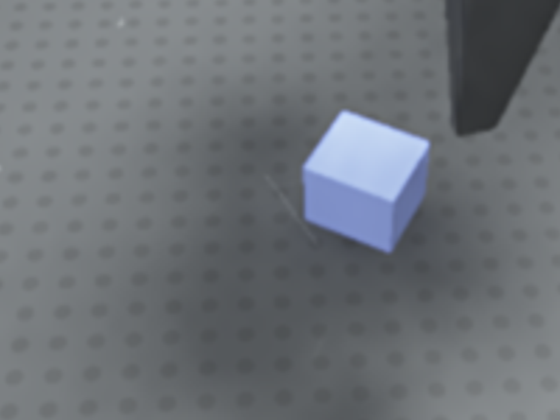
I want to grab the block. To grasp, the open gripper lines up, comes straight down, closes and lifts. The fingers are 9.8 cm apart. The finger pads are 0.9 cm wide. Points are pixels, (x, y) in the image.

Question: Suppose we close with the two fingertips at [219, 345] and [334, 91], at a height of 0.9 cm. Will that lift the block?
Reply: No.
